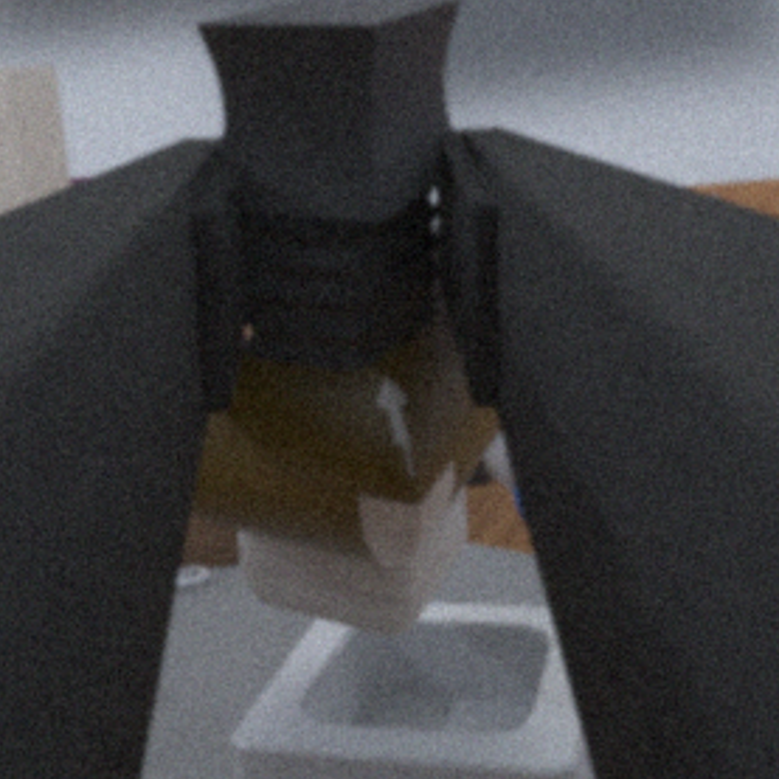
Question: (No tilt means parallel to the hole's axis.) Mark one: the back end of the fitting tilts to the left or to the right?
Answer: right
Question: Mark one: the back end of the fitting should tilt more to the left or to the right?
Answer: left
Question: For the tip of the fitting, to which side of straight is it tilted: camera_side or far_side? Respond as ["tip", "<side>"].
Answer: ["tip", "far_side"]
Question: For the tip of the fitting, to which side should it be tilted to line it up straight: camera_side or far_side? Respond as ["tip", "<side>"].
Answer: ["tip", "camera_side"]
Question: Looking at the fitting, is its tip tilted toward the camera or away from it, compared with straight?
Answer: away
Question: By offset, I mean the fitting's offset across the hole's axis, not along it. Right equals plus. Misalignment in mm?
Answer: -6.0 mm
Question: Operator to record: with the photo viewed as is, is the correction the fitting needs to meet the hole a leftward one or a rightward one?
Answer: Rightward
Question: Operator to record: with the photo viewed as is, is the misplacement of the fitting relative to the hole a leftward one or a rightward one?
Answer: Leftward
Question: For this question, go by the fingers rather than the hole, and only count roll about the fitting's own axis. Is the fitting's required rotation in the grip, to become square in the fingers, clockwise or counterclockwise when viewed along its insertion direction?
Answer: Counterclockwise
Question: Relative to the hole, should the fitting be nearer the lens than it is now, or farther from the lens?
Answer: Nearer
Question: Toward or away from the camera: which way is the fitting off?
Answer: Away from the camera
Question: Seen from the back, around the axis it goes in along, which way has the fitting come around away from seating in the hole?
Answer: Clockwise
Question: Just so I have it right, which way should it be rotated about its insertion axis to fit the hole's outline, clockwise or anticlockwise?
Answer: Anticlockwise
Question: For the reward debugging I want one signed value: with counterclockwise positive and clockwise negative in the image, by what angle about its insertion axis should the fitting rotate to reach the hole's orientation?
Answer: 7°
